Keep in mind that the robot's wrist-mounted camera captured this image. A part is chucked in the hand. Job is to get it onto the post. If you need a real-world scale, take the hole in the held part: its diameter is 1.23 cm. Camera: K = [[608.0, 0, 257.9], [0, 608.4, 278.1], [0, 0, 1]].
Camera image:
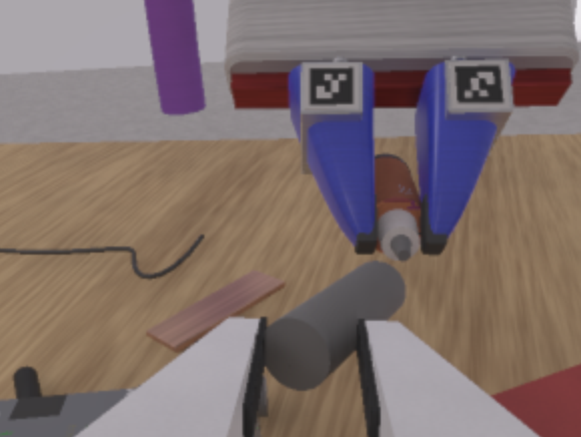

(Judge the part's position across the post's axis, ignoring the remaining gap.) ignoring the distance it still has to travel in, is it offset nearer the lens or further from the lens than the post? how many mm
further from the lens, 3 mm

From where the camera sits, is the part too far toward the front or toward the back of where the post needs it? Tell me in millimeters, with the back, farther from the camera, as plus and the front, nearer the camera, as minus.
+3 mm

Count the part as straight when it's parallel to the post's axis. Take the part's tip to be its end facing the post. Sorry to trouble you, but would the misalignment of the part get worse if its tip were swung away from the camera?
Yes

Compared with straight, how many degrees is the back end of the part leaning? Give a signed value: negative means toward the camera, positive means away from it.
-19°

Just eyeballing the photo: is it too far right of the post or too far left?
It's too far left.

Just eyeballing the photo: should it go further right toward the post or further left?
It should go further right.

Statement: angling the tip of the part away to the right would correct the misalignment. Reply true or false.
false
